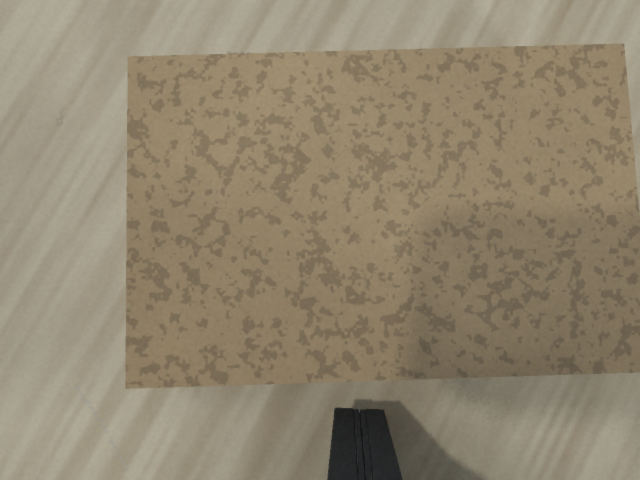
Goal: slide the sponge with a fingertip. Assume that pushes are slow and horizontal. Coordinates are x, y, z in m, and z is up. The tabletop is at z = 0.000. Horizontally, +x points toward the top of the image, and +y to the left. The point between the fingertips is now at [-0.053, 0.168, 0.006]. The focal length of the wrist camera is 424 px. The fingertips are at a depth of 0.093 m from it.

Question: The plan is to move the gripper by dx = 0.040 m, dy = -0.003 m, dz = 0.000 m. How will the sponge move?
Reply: It slides along with almost no turn.

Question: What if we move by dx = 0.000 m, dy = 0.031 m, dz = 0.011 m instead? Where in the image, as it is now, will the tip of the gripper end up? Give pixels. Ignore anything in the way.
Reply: [201, 456]
